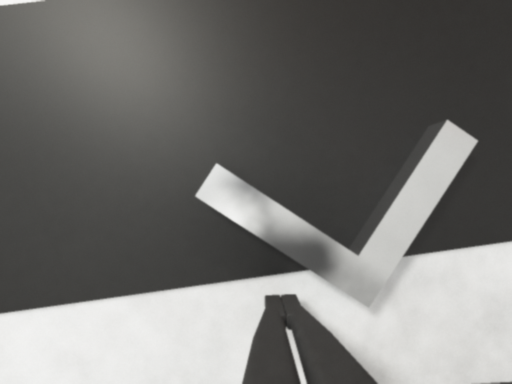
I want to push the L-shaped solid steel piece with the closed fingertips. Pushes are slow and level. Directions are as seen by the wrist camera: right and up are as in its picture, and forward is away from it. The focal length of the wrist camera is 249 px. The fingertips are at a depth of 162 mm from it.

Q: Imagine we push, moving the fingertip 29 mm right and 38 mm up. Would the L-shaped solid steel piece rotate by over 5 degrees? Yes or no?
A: No

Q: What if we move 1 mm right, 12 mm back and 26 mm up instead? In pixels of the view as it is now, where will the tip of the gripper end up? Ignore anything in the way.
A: (284, 267)
